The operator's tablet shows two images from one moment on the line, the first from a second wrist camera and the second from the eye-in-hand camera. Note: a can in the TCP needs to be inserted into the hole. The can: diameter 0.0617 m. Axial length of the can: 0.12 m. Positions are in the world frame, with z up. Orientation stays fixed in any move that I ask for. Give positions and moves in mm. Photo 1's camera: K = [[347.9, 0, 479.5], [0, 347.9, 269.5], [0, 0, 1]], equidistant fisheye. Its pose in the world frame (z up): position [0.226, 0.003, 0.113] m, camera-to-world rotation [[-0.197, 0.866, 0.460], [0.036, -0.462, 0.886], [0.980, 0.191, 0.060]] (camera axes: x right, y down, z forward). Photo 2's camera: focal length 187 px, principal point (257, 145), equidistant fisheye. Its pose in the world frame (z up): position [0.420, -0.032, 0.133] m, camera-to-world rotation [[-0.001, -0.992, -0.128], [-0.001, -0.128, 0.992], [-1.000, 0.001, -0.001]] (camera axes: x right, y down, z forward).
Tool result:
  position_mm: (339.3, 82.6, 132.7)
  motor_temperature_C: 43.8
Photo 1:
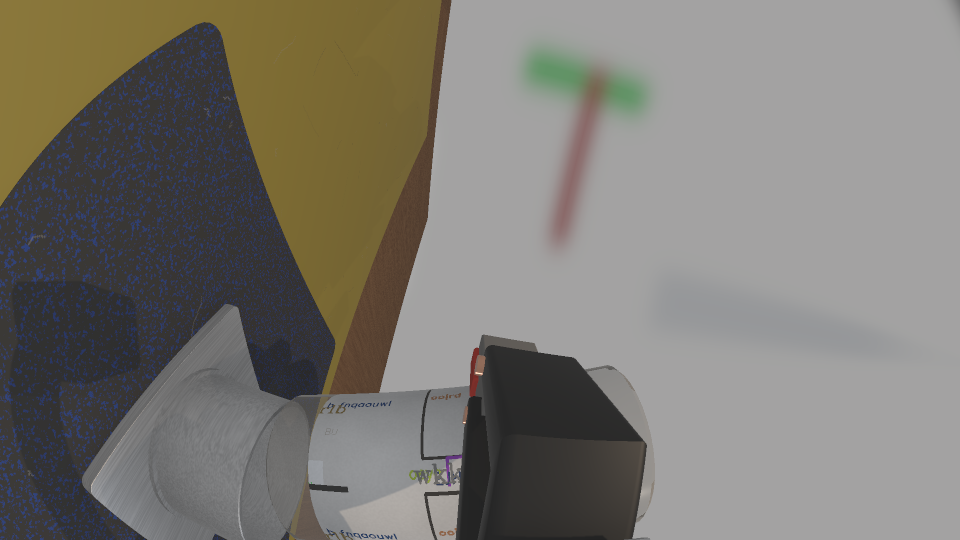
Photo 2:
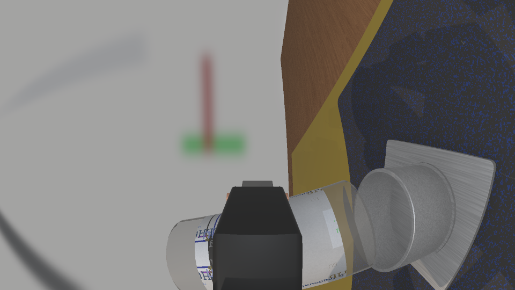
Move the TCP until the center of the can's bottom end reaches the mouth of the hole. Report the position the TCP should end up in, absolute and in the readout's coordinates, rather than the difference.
(342.9, 75.6, 121.9)

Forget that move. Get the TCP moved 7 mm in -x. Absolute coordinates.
(332.3, 82.6, 132.7)
